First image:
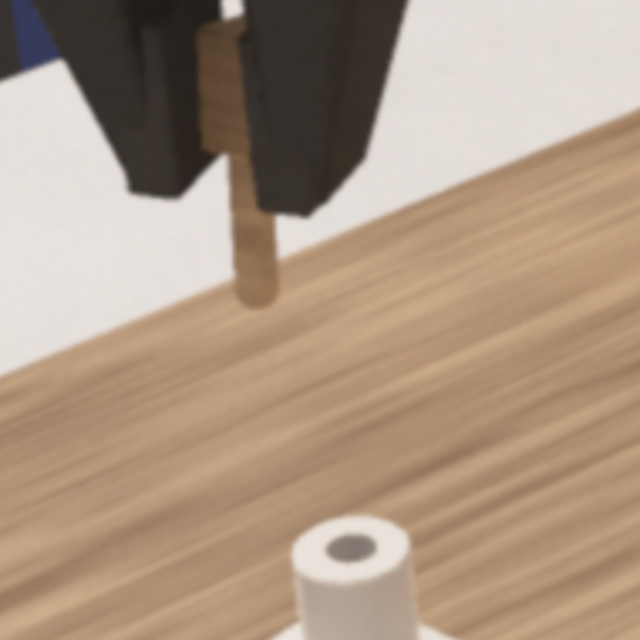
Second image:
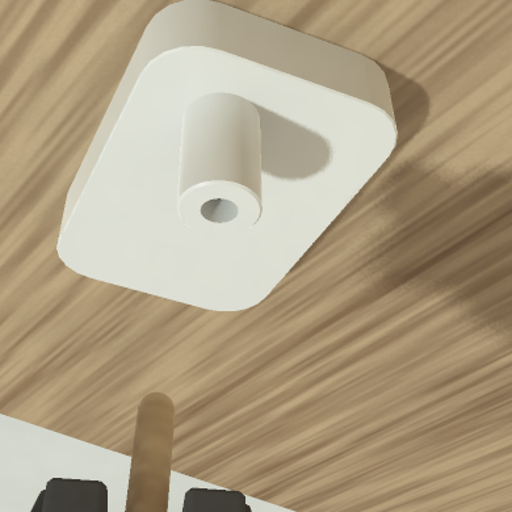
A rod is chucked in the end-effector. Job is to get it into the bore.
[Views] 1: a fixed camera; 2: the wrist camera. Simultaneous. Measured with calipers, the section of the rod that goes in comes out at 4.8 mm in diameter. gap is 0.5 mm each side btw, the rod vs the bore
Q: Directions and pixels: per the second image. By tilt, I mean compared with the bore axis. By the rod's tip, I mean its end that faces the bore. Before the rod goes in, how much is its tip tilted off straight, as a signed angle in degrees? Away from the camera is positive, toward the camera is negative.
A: +9°
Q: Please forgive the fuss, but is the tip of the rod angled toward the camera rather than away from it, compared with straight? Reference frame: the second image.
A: No
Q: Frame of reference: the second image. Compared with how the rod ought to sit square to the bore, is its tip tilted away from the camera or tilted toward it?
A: Away from the camera
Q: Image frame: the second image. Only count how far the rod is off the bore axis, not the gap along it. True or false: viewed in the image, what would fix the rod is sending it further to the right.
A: True
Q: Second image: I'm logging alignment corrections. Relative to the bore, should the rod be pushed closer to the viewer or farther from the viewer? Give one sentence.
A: It should be pushed closer to the viewer.
